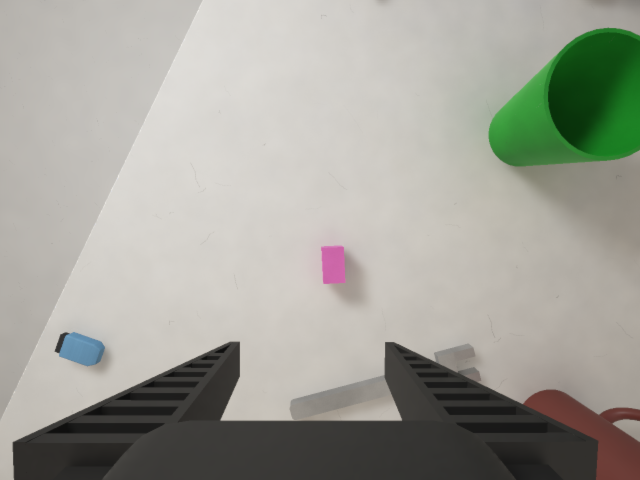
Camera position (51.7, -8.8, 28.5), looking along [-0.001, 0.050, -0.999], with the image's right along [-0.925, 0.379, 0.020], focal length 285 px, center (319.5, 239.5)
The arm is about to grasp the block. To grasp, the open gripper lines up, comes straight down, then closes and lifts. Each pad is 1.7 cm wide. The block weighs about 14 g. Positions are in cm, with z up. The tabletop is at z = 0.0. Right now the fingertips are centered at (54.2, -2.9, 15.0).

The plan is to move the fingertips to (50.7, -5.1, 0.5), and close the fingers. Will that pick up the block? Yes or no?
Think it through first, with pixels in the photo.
Open fingertips: (303, 257) and (373, 258)
Their height above the table: 0.5 cm
Way in: clear.
The fingers overlap it by 1.7 cm from their tips.
Width at the pads: 2.0 cm
Once gripped, the pads press on it head-on.
Weight: about 14 g
Center of mass: (332, 263), 0.5 cm horizontally from the middle of where it's gripped
The pads can hold that.
Answer: Yes
